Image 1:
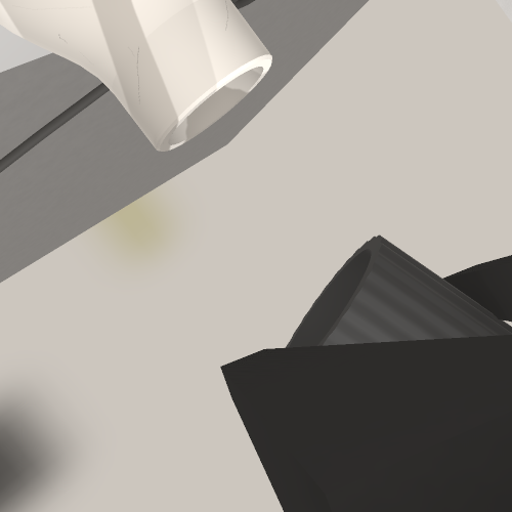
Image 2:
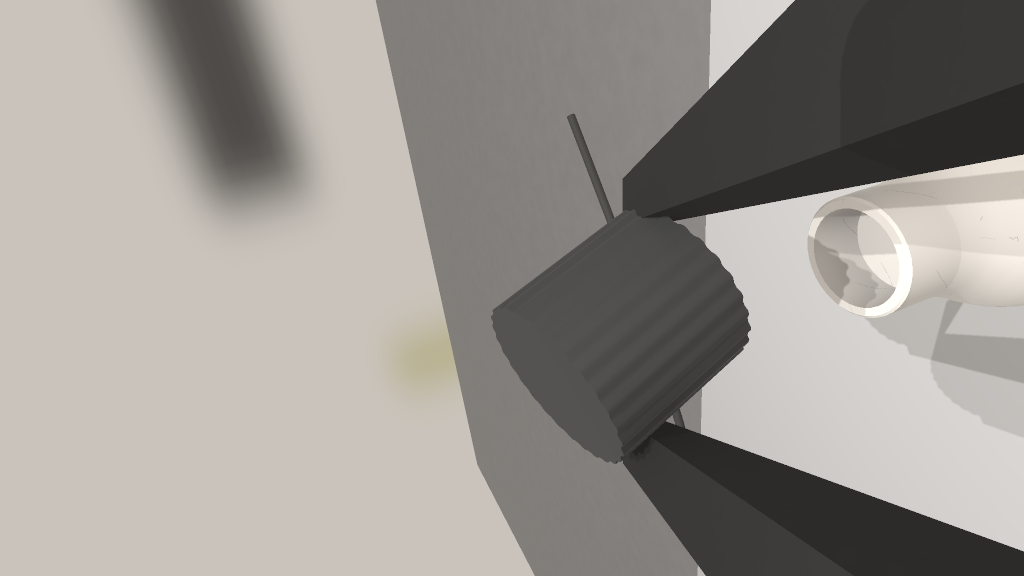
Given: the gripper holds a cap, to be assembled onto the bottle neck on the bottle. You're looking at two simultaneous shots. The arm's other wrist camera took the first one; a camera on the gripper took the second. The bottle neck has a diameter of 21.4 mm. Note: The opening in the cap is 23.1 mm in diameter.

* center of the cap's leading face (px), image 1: (323, 313)
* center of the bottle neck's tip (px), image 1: (215, 107)
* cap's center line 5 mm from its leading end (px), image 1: (351, 332)
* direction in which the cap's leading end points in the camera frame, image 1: [-0.83, -0.56, -0.04]
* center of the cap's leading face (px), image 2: (674, 285)
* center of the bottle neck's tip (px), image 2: (853, 258)
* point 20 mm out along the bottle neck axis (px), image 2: (757, 294)
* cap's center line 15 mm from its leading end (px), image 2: (605, 342)
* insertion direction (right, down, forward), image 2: [0.92, -0.30, 0.26]
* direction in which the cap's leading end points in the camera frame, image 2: [0.76, -0.57, 0.29]
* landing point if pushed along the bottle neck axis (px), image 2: (844, 226)
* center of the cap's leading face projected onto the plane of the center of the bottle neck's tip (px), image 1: (184, 129)

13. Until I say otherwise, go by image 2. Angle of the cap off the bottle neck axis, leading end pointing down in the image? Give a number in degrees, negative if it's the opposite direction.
-18.3

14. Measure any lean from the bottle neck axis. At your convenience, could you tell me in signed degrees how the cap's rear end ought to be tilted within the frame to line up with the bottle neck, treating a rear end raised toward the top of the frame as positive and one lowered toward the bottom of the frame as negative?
+18.3°

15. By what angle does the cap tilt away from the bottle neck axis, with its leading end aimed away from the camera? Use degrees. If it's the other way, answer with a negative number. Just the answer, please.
+0.9
